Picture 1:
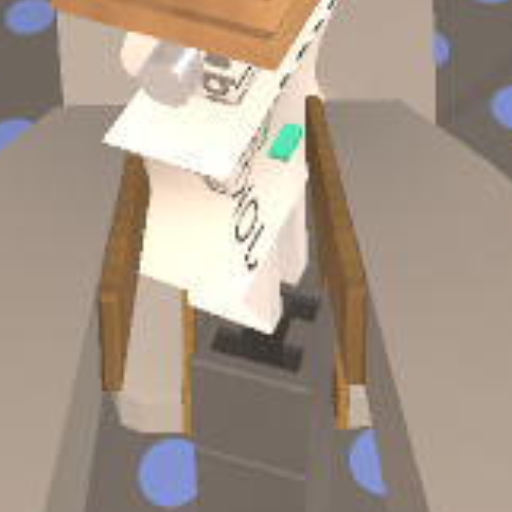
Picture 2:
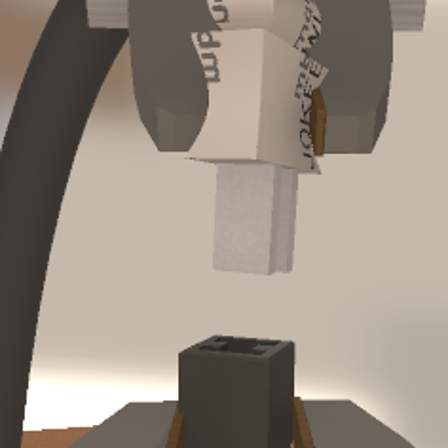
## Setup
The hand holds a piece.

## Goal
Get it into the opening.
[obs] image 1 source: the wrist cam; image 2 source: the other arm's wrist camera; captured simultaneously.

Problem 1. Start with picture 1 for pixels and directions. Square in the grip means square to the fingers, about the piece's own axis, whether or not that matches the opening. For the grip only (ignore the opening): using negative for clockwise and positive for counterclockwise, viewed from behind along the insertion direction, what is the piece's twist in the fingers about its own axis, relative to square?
-26°

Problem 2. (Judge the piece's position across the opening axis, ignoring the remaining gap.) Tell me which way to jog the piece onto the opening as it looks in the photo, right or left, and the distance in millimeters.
Right, 2 millimeters

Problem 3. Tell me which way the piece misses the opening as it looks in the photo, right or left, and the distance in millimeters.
Left, 2 millimeters

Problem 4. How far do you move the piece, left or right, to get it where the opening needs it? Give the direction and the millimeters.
2 mm right

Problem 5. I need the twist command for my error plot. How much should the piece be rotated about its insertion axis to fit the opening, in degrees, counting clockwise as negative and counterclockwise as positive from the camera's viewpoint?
7°

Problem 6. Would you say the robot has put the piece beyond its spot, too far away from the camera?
No

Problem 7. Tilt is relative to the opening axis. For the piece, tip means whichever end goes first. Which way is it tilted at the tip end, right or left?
right
